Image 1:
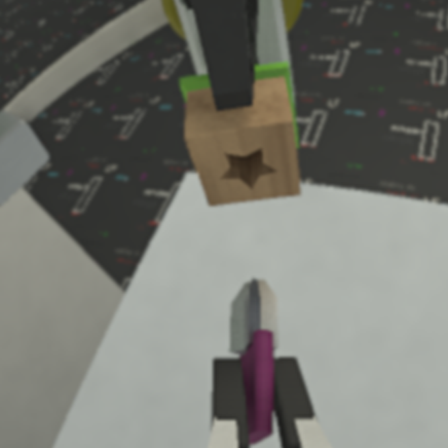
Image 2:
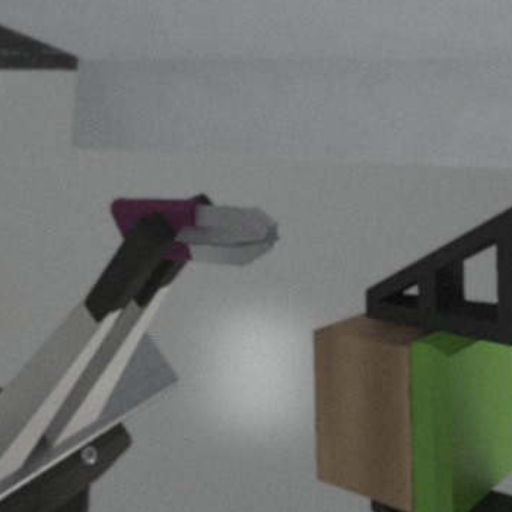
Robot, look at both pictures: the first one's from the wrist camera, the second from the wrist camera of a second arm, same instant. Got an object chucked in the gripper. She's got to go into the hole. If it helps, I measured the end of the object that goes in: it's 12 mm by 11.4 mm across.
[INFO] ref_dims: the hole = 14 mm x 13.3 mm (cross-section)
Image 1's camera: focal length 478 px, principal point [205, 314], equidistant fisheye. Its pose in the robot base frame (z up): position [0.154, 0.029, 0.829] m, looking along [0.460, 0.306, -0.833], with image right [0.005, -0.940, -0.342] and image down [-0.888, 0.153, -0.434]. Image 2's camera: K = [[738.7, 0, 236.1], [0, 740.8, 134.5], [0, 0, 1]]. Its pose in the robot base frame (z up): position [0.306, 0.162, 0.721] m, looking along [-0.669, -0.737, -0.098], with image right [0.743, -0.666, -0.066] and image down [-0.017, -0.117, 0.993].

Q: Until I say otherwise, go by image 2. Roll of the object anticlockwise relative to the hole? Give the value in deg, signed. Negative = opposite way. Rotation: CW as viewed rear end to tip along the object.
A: -28
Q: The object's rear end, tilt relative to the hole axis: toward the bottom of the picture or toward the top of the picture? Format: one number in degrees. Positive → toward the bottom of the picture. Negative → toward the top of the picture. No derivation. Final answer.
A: 2
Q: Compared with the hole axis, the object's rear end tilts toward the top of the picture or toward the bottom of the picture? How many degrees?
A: 2 deg down
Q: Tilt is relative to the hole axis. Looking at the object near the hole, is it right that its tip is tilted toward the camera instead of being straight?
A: No
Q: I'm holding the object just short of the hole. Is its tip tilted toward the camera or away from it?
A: Away from the camera.
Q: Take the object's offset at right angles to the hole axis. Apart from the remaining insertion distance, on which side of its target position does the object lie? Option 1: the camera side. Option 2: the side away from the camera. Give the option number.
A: 1
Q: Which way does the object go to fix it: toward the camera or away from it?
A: Away from the camera, 9.2 mm.
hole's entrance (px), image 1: [247, 168]
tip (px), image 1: [255, 283]
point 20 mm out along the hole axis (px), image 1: [251, 236]
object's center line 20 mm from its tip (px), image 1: [255, 354]
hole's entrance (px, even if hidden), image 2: [353, 385]
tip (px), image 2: [272, 235]
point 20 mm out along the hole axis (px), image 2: [265, 364]
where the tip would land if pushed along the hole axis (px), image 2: [341, 241]
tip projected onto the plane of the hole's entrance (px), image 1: [252, 234]
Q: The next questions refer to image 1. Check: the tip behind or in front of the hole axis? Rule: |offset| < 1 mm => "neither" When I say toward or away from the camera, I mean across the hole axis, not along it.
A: behind
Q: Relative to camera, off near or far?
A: Far
